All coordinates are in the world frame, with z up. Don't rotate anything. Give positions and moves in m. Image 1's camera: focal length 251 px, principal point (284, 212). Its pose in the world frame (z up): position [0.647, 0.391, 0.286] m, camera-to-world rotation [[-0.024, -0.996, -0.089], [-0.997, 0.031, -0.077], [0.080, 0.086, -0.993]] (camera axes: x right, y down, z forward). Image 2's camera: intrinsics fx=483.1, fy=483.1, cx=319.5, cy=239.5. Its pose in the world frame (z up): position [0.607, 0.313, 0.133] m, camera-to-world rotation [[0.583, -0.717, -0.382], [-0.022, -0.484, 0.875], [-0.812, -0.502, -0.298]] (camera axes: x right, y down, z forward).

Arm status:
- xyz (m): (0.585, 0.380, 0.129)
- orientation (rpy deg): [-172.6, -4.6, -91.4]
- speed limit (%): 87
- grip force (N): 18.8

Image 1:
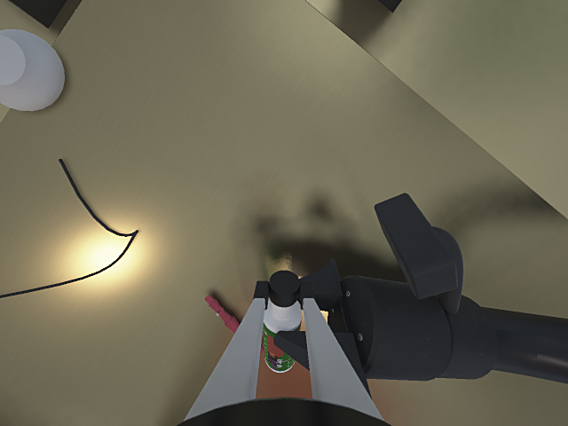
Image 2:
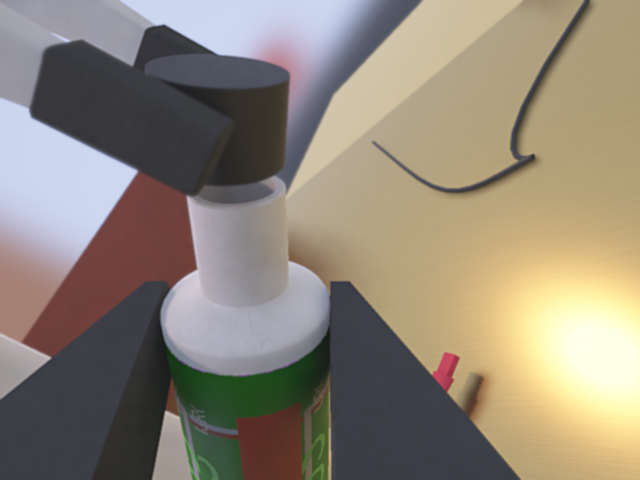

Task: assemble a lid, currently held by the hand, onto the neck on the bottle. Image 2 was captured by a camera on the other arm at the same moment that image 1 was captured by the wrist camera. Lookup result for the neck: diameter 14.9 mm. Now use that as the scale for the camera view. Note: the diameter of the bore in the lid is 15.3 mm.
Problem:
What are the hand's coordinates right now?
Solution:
(0.585, 0.380, 0.129)
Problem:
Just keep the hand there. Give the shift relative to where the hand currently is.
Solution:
(0.000, 0.000, 0.000)
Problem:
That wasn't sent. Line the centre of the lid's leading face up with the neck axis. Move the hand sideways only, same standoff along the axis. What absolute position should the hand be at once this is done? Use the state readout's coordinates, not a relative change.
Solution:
(0.586, 0.380, 0.127)
